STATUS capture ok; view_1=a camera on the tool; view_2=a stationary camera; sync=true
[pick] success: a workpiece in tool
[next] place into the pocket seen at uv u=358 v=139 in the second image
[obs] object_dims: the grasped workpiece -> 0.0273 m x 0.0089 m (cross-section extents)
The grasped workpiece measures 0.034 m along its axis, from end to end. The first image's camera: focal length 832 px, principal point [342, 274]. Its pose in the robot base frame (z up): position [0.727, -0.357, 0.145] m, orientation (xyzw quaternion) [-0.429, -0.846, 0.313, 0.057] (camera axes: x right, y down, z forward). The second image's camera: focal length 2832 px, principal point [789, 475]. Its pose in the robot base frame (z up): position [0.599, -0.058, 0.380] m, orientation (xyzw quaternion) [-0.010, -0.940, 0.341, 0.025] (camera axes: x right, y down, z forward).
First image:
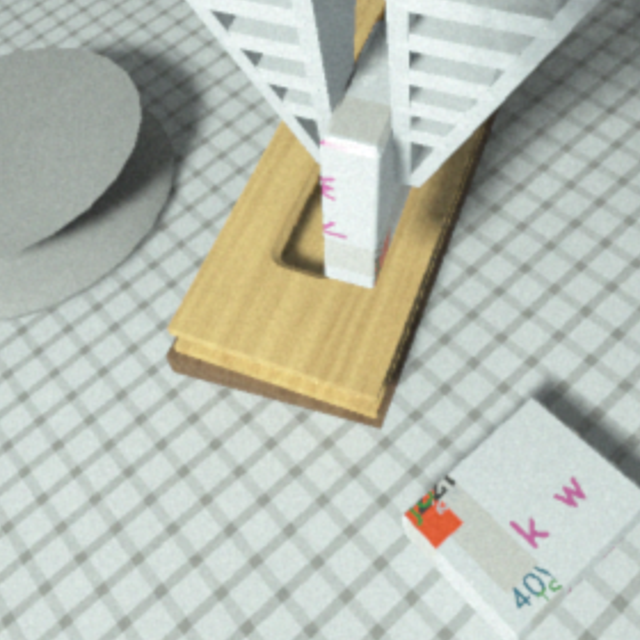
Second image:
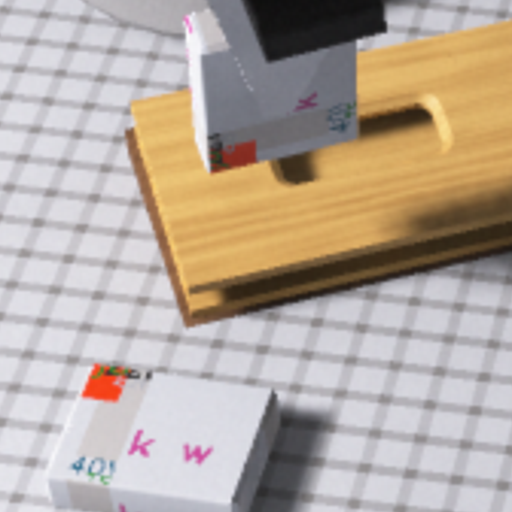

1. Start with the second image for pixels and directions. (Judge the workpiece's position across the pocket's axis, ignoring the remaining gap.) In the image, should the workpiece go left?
No
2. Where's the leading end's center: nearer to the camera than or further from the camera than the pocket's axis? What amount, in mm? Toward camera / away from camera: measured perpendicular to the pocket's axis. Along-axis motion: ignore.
19.6 mm nearer
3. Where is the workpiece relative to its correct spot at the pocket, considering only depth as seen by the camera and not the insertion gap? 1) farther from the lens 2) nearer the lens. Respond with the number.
2
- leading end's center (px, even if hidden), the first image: [372, 224]
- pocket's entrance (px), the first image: [329, 210]
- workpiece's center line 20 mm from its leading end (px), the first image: [375, 148]
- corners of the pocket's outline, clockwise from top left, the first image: [327, 152], [379, 166], [331, 274], [275, 257]
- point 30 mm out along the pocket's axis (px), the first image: [324, 115]
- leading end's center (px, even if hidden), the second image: [277, 141]
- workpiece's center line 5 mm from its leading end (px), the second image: [276, 123]
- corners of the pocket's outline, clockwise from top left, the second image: [268, 131], [427, 96], [446, 146], [286, 182]
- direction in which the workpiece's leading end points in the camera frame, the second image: [-0.12, 0.52, 0.85]
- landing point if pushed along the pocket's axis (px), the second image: [285, 227]
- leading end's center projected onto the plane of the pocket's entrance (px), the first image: [371, 299]
